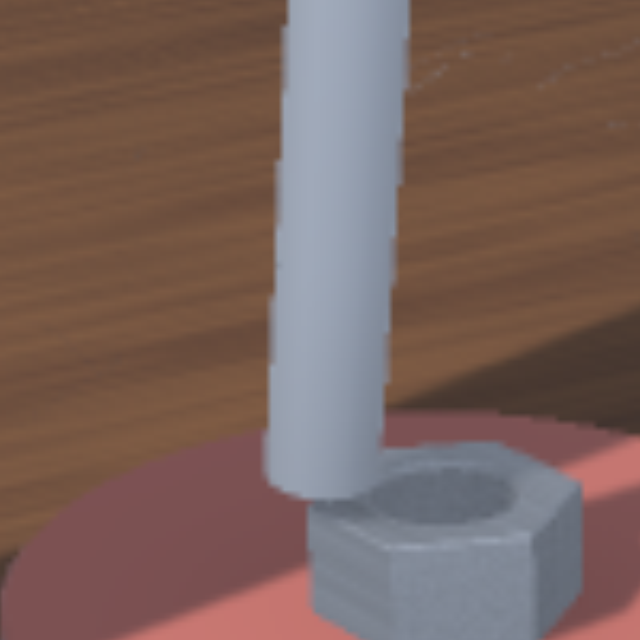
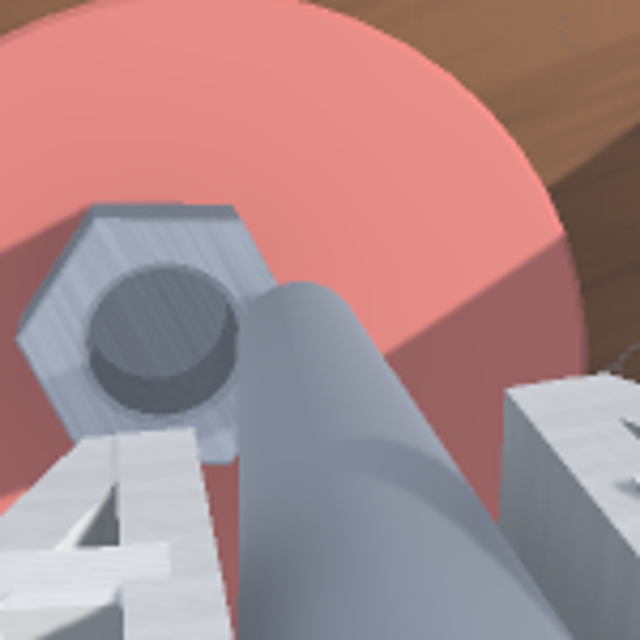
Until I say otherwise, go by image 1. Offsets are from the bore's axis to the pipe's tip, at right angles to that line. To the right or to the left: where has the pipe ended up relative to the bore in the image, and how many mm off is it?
To the left, 12 mm

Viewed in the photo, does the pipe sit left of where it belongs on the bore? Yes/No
Yes

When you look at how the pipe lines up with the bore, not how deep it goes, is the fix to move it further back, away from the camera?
Yes

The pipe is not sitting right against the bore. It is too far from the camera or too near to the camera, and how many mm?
Too near to the camera, by 2 mm.

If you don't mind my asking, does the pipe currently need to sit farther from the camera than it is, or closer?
farther

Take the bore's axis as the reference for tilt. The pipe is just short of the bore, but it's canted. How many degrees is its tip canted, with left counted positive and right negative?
+6°

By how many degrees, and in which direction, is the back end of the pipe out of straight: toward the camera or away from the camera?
4°, toward the camera

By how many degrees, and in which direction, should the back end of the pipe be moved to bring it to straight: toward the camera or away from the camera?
4°, away from the camera

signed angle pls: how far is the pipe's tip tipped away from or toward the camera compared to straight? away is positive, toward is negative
+4°
